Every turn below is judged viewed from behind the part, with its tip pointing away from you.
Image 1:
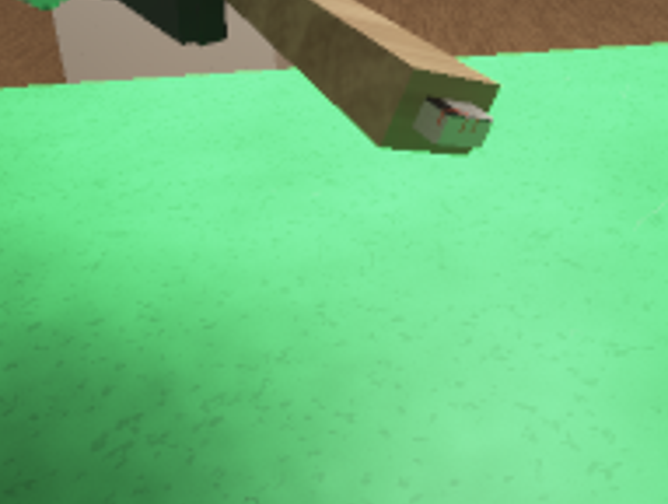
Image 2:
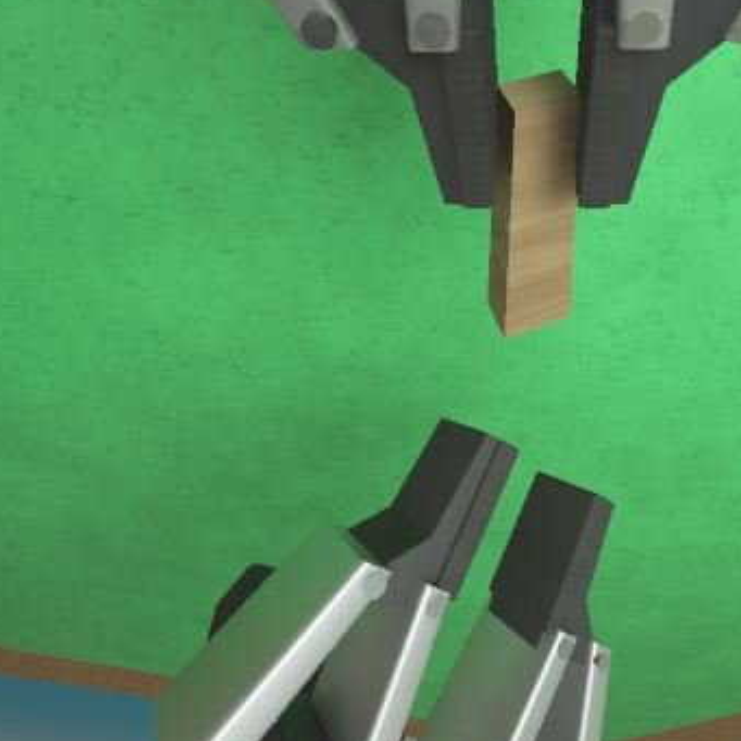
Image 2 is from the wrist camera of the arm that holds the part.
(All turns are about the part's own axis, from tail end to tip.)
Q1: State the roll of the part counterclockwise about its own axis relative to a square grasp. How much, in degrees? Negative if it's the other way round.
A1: 24

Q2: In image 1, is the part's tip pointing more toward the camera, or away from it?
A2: toward
